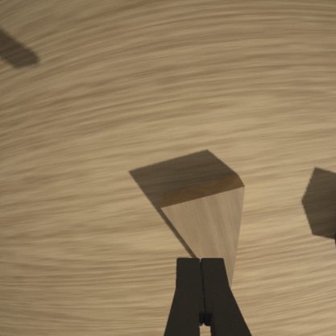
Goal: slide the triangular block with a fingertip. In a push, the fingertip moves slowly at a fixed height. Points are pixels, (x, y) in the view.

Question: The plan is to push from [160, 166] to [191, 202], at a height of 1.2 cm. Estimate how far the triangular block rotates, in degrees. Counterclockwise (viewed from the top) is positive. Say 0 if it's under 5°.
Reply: 0
